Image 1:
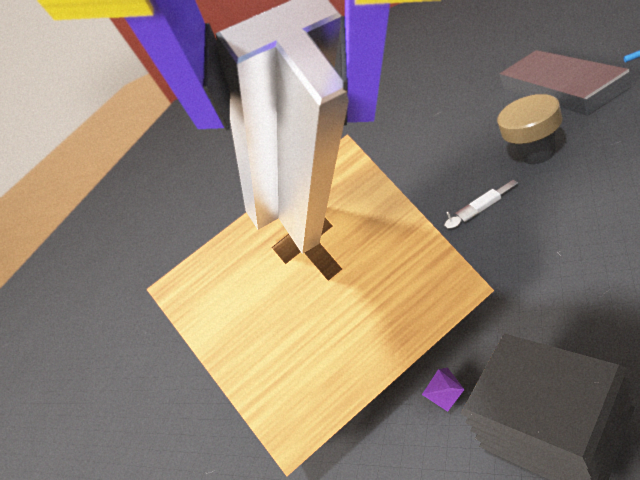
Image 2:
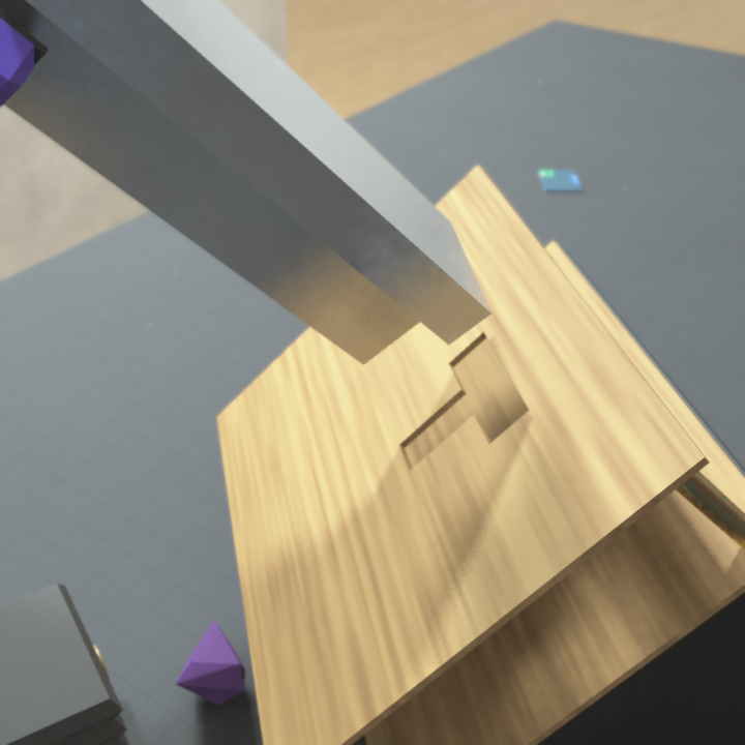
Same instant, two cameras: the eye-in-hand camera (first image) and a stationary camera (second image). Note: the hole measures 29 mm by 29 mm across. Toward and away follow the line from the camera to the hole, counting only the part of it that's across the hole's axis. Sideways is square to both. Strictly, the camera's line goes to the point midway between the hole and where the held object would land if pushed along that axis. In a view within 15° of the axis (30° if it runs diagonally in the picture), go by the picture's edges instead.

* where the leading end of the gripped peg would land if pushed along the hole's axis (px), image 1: (295, 237)

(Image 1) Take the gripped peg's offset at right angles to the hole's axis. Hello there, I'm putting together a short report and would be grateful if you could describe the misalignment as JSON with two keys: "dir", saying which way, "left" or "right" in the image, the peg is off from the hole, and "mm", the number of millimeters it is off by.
{"dir": "left", "mm": 9.2}

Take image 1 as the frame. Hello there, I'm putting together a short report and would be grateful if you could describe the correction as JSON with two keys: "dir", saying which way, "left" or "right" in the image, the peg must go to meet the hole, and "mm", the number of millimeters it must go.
{"dir": "right", "mm": 9.2}
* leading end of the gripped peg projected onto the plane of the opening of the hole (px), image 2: (488, 371)
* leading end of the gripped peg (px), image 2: (415, 311)

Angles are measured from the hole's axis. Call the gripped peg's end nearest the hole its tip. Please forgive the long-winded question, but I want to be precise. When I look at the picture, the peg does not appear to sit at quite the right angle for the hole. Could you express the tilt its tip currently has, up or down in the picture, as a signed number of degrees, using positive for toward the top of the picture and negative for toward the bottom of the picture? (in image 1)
-5°

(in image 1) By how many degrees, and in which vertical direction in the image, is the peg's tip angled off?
5° down
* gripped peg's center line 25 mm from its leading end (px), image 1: (293, 196)
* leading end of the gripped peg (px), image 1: (292, 222)
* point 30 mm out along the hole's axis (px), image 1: (314, 233)
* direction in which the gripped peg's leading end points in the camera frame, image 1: [-0.07, 0.35, 0.93]
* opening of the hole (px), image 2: (453, 413)
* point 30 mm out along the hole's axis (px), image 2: (355, 338)
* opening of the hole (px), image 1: (315, 251)

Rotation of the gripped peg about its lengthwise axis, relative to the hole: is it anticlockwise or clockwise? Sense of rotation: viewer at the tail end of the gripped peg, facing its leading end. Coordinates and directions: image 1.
clockwise

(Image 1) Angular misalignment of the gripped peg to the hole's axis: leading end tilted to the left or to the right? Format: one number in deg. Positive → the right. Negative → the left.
-4

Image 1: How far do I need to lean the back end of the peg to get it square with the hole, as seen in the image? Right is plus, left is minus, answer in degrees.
-4°
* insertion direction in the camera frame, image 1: [0.01, 0.26, 0.96]

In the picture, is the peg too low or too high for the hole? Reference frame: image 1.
It's too high in the picture.

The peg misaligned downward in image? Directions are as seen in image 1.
No
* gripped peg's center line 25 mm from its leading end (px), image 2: (332, 242)
